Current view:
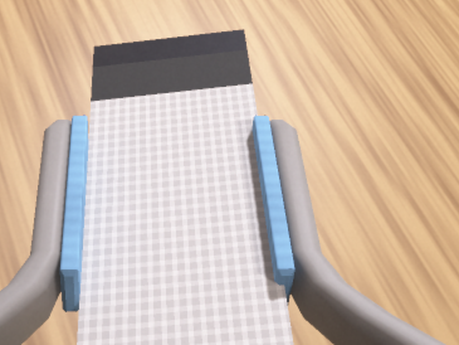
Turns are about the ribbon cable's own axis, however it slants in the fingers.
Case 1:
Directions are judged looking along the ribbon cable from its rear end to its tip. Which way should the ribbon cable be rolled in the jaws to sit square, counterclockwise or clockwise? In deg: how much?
9° clockwise
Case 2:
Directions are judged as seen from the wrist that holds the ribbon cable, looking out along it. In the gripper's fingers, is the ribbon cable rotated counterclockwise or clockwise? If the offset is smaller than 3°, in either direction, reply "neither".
Counterclockwise
